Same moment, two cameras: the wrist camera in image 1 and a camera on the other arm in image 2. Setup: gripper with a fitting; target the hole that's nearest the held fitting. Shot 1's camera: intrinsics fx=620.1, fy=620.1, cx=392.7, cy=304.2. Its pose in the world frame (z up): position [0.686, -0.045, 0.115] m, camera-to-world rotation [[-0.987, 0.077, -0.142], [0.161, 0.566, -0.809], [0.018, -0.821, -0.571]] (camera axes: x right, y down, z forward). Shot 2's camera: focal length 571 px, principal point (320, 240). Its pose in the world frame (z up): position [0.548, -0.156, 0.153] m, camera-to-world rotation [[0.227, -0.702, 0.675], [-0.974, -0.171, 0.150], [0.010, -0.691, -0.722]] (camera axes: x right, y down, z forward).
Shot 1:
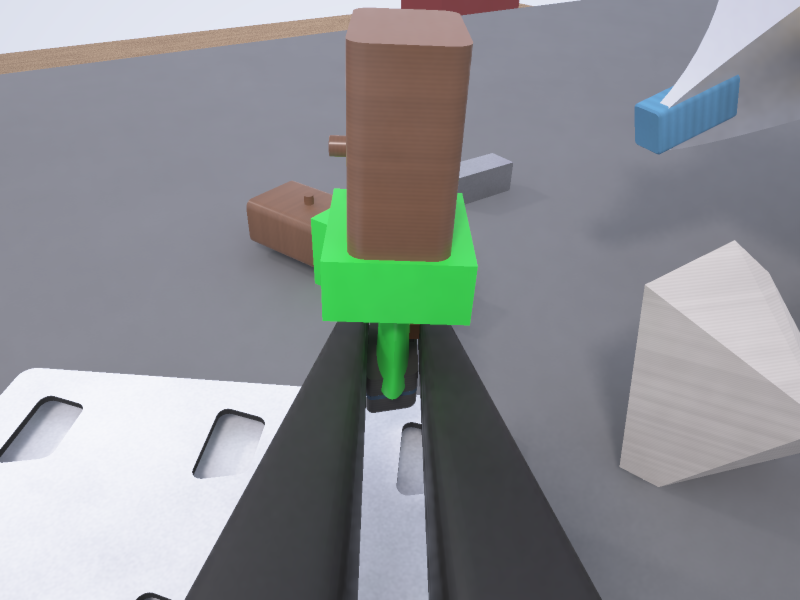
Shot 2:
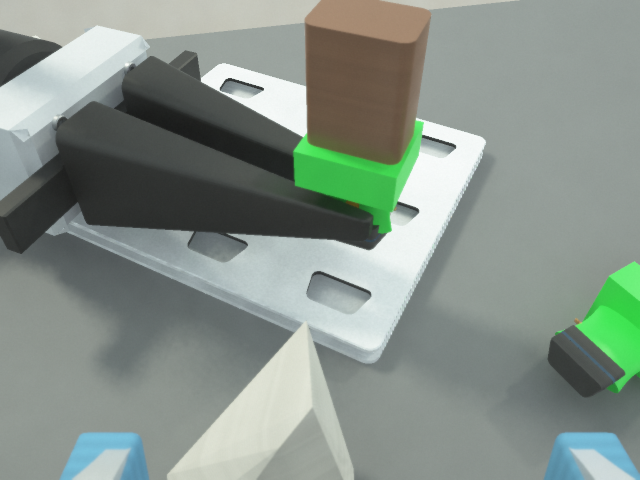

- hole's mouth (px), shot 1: (426, 457)
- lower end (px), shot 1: (391, 382)
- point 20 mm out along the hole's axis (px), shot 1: (431, 391)
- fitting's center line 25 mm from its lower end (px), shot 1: (395, 281)
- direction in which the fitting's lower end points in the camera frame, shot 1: [-0.04, 0.82, 0.57]
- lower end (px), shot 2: (354, 234)
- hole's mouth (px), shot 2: (336, 293)
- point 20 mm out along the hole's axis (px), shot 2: (338, 251)
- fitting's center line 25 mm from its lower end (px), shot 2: (358, 171)
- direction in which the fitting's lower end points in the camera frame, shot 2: [0.00, 0.68, 0.73]
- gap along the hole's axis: 20 mm
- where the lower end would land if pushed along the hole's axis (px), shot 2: (351, 277)
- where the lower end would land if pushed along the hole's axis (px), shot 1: (389, 450)
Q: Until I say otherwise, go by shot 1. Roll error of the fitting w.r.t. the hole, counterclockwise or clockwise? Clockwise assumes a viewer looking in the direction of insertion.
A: counterclockwise
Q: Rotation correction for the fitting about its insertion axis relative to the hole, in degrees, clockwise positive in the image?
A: +5
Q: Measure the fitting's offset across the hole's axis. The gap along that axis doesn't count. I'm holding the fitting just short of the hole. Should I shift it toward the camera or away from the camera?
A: I should shift it toward the camera.
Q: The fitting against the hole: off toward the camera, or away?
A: away
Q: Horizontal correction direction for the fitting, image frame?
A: right
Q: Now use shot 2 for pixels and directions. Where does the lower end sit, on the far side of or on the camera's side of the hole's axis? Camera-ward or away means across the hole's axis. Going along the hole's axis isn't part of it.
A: far side
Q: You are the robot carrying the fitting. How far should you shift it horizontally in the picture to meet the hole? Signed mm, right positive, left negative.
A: -5 mm
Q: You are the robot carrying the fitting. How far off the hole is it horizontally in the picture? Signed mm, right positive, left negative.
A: +5 mm
